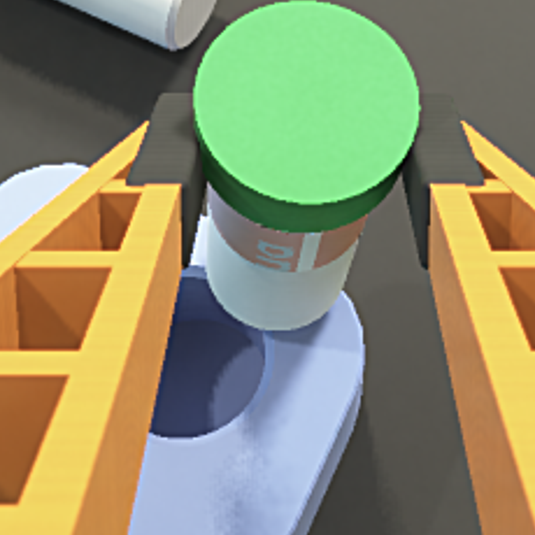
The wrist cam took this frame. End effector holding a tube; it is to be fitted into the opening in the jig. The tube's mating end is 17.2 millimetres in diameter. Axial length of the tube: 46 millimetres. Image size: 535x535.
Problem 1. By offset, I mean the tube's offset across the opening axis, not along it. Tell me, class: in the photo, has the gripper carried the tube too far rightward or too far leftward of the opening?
It has carried it too far rightward.
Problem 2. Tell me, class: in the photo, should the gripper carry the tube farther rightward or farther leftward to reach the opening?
It should carry it farther leftward.
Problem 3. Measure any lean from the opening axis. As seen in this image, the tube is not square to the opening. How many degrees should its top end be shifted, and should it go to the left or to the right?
5.7 degrees, to the left
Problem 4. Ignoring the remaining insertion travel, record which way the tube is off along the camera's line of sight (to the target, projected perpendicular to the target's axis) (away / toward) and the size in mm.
Away, 7 mm
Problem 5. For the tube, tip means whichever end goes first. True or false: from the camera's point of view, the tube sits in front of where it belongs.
False
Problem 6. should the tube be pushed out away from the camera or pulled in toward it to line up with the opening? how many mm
pulled in toward the camera, 7 mm
